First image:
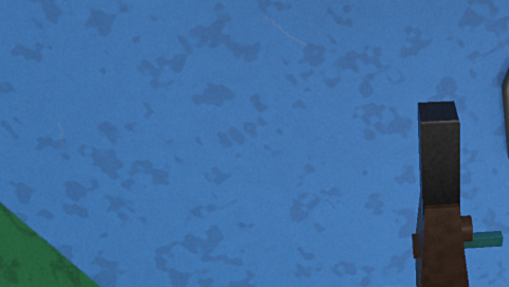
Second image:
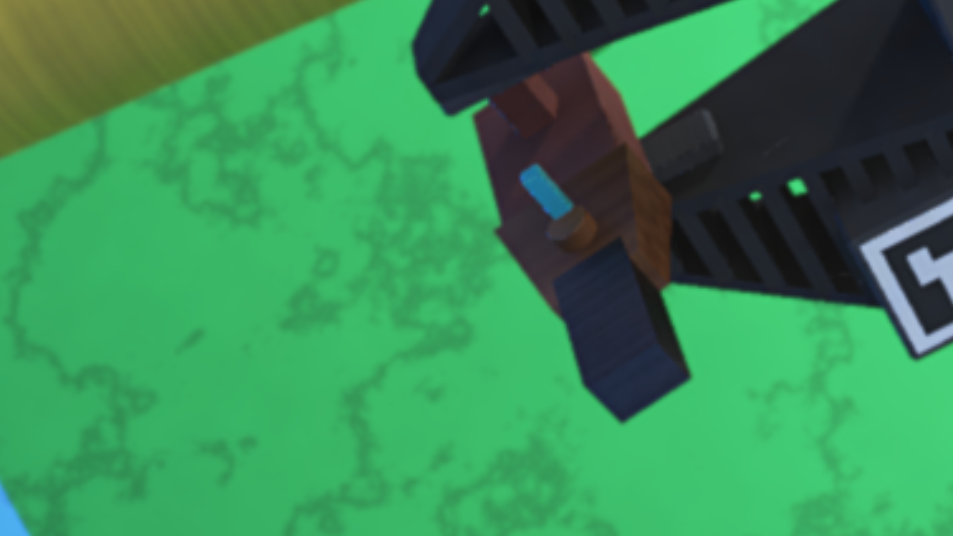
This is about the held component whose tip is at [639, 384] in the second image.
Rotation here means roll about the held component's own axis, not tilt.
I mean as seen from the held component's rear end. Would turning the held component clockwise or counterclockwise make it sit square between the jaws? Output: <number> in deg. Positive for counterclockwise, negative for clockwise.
6
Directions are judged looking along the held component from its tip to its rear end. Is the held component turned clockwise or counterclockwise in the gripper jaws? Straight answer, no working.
Counterclockwise
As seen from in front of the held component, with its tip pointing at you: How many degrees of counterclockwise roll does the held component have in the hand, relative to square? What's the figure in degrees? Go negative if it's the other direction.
6
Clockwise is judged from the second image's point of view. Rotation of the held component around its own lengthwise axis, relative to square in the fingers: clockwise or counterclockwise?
Counterclockwise
